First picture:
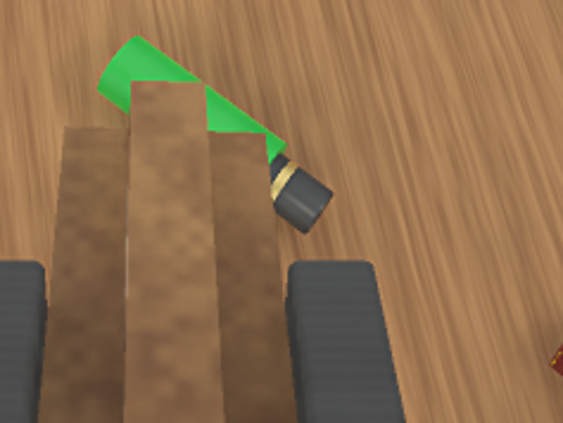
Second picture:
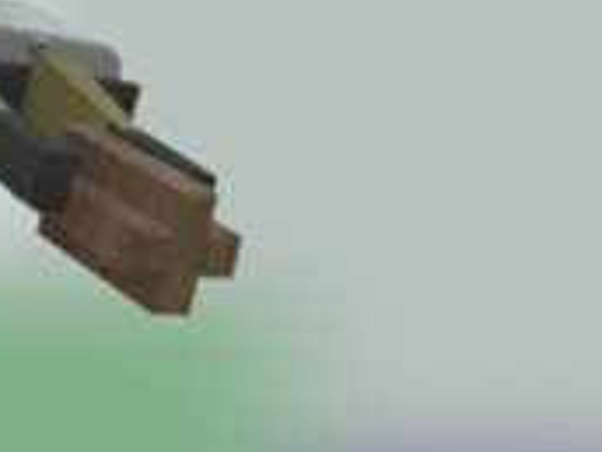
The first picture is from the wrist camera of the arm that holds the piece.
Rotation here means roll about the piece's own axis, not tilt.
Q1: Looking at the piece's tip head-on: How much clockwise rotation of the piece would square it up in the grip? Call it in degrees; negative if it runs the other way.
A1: +3
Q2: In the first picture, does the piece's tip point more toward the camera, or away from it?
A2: away
